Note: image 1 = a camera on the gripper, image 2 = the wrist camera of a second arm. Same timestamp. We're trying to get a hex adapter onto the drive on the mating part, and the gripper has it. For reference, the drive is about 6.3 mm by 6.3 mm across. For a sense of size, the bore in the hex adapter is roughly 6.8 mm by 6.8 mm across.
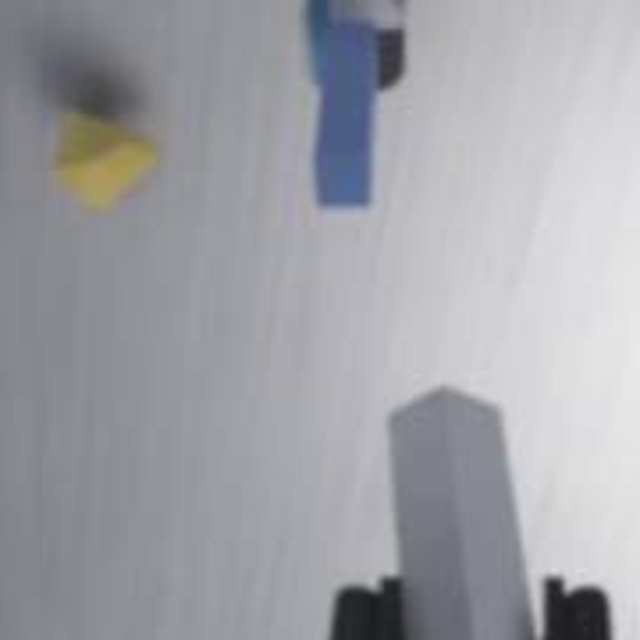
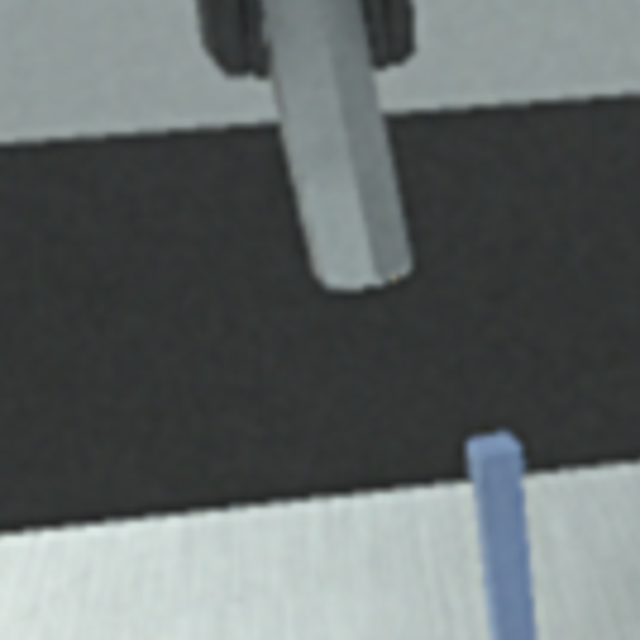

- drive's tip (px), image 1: [342, 182]
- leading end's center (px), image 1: [444, 434]
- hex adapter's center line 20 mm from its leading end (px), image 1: [458, 554]
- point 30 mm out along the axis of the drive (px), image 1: [332, 321]
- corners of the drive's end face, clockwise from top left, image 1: [312, 157], [368, 156], [371, 207], [317, 208]
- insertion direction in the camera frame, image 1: [-0.04, -0.66, 0.75]
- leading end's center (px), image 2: [364, 272]
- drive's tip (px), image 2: [493, 445]
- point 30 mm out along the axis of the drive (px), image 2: [473, 241]
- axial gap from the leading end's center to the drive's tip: 2.13 cm
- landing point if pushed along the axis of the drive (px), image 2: [383, 408]
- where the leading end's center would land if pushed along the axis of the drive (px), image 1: [442, 333]
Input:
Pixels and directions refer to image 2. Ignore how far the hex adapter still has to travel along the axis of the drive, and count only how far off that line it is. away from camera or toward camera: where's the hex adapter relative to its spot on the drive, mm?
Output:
away from camera, 17.1 mm
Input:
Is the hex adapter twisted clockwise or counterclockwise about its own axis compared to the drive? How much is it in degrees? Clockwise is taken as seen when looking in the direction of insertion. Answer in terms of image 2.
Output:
0 degrees
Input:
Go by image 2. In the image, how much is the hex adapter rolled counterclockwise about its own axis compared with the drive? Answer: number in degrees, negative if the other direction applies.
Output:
0
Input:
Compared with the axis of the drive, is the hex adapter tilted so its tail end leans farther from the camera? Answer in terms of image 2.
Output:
yes
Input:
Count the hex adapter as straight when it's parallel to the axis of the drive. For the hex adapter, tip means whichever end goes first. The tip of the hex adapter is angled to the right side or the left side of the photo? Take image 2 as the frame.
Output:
It is angled to the right side.
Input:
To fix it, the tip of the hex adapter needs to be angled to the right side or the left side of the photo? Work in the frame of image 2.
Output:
It needs to be angled to the left side.
